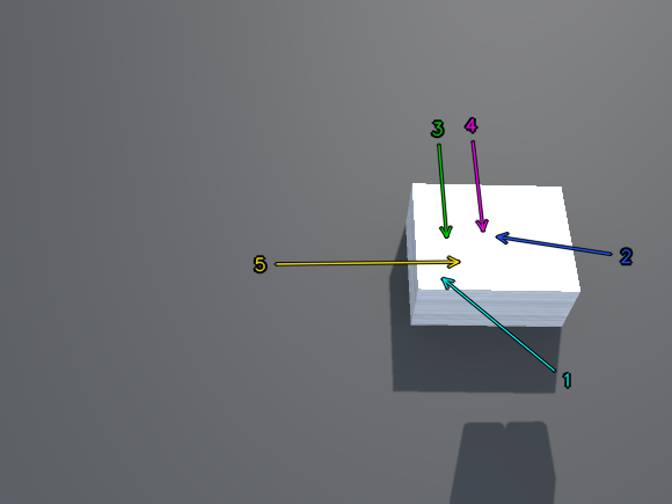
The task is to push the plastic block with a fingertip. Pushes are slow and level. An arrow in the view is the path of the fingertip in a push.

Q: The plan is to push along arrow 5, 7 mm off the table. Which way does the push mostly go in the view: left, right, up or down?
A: right

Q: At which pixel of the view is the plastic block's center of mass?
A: (486, 255)

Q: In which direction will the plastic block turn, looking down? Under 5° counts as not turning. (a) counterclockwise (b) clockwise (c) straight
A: c
